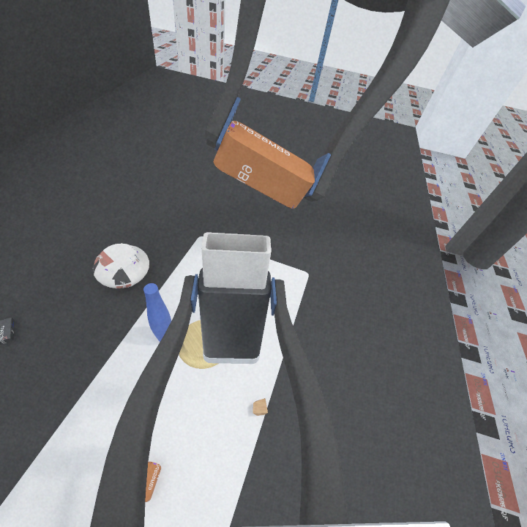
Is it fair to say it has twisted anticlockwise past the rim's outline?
No
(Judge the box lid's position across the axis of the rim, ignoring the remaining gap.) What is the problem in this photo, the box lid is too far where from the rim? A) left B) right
B
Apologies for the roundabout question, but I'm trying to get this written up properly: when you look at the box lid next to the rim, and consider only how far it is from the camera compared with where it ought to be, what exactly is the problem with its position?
It's too far from the camera
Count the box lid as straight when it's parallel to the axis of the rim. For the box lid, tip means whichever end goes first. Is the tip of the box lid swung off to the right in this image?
No.
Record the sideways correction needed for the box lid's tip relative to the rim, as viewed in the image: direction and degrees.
Right, 23°
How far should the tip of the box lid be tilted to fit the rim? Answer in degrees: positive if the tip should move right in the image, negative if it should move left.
+23°
